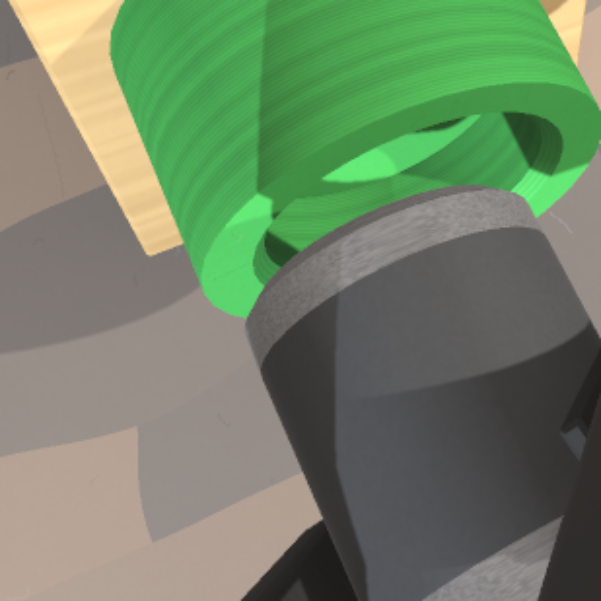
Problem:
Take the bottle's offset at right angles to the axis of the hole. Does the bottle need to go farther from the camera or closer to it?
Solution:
Farther from the camera, by 13.4 mm.
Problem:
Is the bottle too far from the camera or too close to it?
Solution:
Too close to the camera, by 13.4 mm.
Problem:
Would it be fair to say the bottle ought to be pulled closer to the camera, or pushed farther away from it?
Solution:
pushed
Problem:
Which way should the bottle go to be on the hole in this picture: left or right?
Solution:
right
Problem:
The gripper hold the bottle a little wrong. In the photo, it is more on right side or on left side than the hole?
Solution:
Left side
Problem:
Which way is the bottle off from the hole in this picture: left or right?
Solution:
left
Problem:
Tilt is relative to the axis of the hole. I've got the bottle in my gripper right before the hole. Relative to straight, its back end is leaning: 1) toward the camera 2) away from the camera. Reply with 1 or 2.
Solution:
2
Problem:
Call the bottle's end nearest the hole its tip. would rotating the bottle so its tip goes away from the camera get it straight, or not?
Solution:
yes
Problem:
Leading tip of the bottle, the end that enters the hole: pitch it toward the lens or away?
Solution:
Away
